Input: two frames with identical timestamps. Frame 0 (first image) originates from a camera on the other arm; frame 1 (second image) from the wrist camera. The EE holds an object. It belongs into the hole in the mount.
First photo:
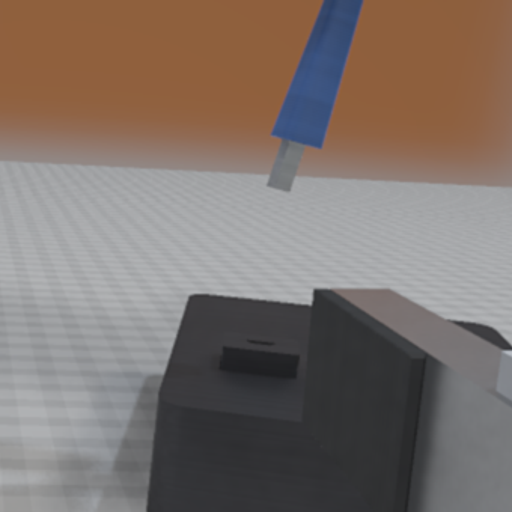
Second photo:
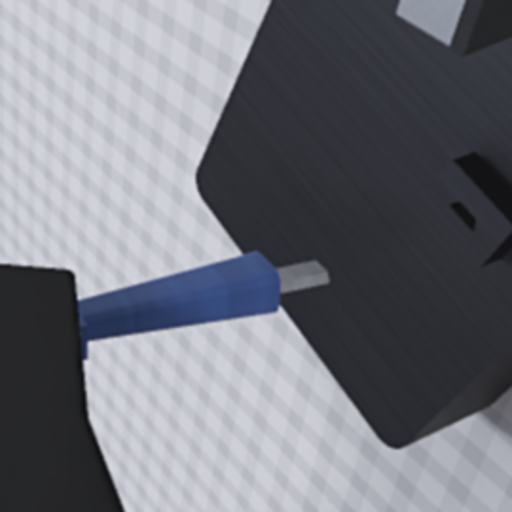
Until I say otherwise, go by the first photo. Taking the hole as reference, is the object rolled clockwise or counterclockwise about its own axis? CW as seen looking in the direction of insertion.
Counterclockwise
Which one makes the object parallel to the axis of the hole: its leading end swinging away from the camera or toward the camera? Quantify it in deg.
Away, 5°
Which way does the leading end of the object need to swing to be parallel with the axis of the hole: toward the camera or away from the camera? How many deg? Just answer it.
Away, 5°
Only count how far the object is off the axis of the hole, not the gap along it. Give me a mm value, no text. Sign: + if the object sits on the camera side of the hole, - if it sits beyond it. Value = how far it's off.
1.2
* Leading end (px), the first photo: (279, 189)
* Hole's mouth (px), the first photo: (260, 342)
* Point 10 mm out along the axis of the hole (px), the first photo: (268, 291)
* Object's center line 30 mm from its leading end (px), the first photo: (337, 17)
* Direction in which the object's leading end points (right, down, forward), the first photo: [-0.26, 0.93, 0.27]
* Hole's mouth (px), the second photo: (464, 214)
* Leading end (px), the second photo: (320, 270)
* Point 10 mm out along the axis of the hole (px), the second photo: (415, 233)
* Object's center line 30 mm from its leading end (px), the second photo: (122, 312)
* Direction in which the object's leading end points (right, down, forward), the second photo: [0.97, -0.19, 0.18]
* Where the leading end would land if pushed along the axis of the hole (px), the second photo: (470, 212)
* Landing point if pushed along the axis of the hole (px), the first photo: (258, 344)
